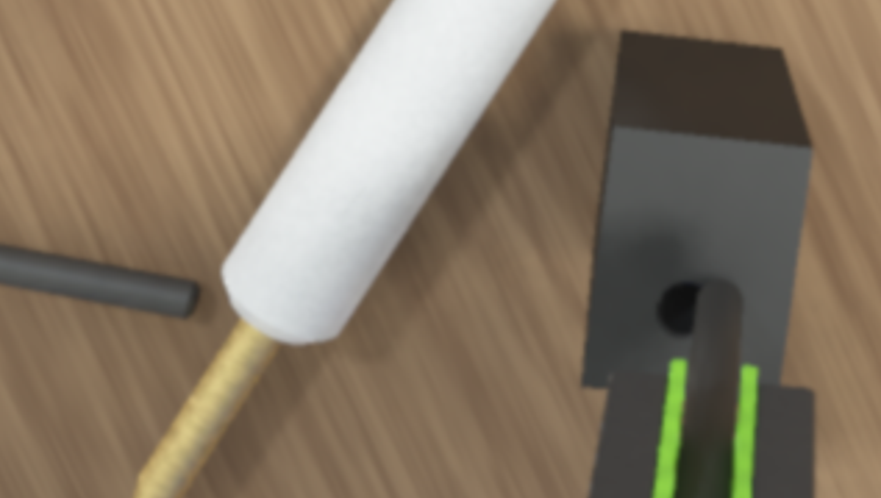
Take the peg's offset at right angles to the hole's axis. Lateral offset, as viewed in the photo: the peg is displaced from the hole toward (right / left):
Right

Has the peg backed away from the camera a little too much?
No

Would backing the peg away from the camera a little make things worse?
No

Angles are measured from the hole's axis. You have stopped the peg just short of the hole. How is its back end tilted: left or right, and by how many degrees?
Left, 4°

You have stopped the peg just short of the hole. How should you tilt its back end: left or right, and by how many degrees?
Right, 4°
